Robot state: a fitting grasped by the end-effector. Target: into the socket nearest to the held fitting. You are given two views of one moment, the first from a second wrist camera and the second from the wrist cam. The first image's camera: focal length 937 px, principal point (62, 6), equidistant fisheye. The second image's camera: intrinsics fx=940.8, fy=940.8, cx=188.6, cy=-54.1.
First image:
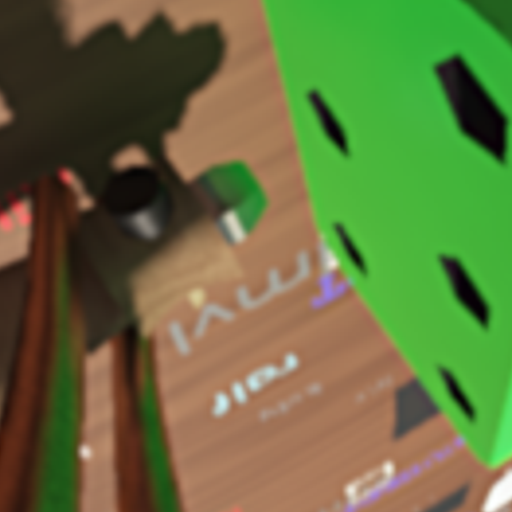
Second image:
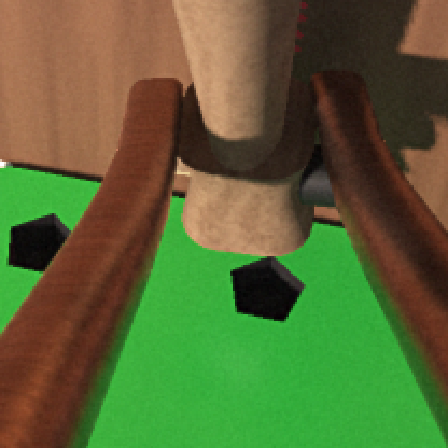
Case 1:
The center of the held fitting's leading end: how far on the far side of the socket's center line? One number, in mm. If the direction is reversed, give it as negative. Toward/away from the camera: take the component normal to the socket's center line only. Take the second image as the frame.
0

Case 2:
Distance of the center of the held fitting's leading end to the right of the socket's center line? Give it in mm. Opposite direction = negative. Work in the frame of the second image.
-3

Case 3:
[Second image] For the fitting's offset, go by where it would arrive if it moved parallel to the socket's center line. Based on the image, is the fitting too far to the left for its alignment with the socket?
Yes

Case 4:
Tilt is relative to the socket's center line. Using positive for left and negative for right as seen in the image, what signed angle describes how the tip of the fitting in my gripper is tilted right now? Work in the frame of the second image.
-4°

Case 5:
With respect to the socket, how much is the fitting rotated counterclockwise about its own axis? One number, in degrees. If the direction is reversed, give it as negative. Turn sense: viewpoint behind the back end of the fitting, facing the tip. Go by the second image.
2

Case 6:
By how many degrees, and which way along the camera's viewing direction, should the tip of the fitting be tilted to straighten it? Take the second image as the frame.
2° toward the camera
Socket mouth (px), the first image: (328, 122)
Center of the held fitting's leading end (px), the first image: (253, 179)
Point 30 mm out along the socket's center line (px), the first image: (141, 230)
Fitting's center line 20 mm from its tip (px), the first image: (133, 258)
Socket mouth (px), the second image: (265, 288)
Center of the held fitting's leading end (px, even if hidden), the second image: (252, 234)
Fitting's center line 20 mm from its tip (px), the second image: (247, 144)
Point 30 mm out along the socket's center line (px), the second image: (275, 158)
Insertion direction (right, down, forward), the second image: [0.00, 0.81, 0.59]
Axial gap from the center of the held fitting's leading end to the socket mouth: 13 mm
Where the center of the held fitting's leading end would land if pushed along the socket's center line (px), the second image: (249, 286)
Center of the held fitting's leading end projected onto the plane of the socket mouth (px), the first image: (331, 133)

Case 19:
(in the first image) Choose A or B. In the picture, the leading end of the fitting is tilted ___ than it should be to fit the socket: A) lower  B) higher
B

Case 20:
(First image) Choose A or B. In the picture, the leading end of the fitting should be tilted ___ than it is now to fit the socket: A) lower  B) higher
A

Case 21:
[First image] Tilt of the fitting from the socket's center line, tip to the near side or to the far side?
Near side

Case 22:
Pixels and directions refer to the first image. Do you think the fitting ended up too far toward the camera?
No

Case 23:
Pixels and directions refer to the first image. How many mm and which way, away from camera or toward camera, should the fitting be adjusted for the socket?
2 mm toward the camera.
